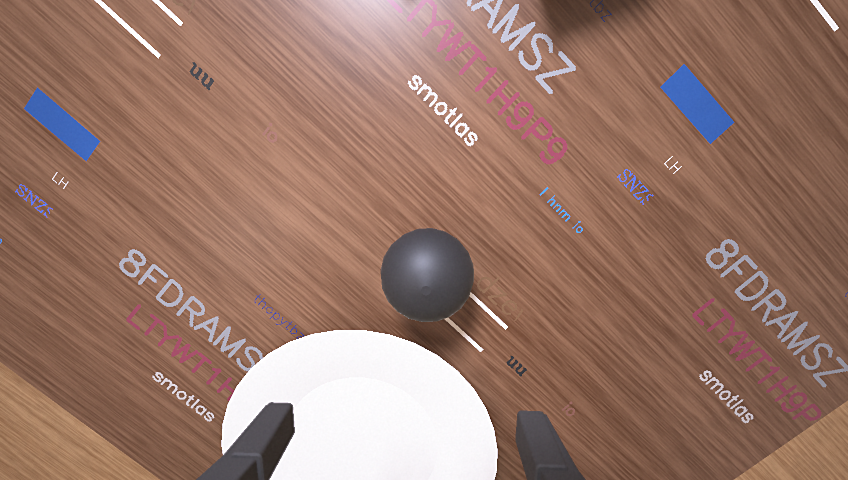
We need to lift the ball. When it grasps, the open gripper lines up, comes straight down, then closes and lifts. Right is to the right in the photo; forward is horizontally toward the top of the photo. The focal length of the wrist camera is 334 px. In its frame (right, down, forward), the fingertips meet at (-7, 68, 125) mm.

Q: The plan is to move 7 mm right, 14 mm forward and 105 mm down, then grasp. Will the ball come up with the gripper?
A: No.

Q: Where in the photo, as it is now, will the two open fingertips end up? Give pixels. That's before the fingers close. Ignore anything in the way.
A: (366, 288) and (490, 291)

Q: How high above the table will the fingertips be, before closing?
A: 68 mm
